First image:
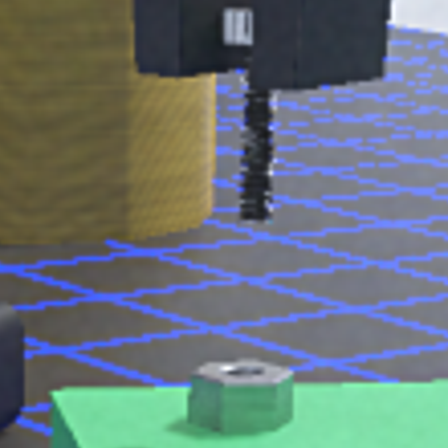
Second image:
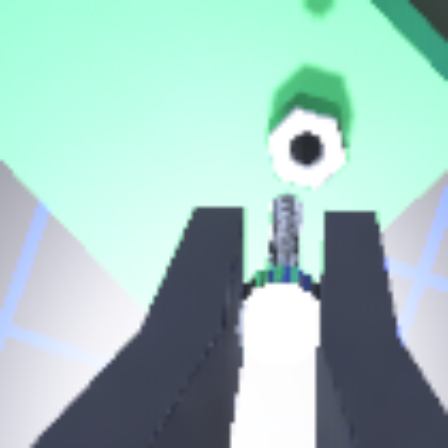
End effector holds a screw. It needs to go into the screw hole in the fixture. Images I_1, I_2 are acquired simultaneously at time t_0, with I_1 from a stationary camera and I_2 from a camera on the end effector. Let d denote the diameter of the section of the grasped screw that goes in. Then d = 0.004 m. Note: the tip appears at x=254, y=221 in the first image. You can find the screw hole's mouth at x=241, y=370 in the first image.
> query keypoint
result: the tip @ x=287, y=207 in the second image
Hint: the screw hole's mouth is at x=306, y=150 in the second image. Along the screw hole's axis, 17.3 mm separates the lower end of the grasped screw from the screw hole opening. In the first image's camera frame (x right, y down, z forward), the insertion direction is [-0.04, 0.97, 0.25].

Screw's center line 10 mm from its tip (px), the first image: x=257, y=130
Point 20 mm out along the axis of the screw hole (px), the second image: x=299, y=220
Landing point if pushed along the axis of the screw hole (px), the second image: x=294, y=147
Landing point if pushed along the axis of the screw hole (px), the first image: x=251, y=373
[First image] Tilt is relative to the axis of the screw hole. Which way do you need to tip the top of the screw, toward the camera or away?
toward
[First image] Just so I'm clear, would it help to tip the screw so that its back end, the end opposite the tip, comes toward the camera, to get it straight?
Yes
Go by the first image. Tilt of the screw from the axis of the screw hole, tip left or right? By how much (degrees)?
Left, 1.0°
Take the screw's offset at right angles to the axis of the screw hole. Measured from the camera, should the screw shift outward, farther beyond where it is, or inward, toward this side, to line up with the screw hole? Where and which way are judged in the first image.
Outward
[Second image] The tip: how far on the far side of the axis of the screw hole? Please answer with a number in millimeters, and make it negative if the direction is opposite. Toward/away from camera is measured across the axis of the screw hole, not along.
-0.2
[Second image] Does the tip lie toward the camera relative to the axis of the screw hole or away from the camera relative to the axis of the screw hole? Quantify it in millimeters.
Toward, 0.2 mm
